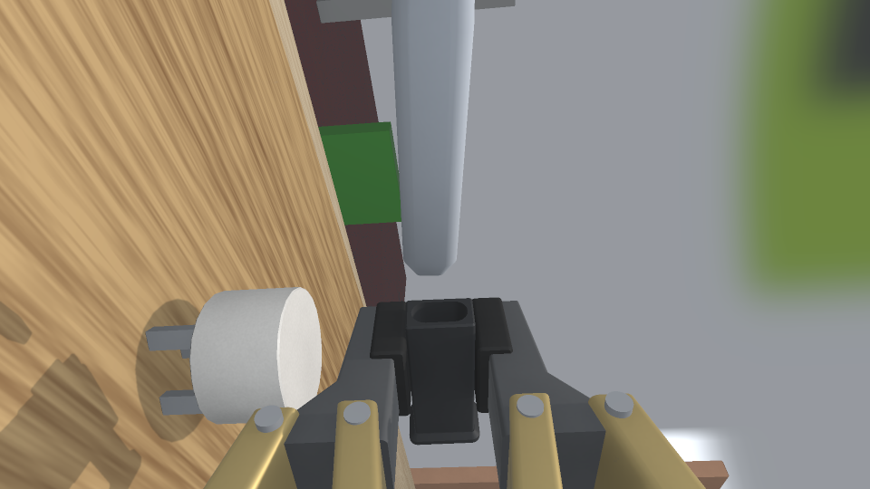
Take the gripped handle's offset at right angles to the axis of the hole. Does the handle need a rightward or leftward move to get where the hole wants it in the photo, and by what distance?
Rightward, 1.6 mm
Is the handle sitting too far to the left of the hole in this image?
Yes
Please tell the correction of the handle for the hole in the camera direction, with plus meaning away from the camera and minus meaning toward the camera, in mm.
-1.8 mm
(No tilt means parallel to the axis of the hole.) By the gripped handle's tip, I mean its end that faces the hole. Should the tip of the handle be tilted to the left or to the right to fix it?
The tip should be tilted to the right.
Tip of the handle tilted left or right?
Left
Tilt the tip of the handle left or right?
Right
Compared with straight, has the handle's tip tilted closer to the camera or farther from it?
Farther from the camera.
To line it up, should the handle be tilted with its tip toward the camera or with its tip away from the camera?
Tilt it 13° with its tip toward the camera.
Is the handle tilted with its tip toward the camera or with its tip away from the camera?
It's tilted 13° with its tip away from the camera.
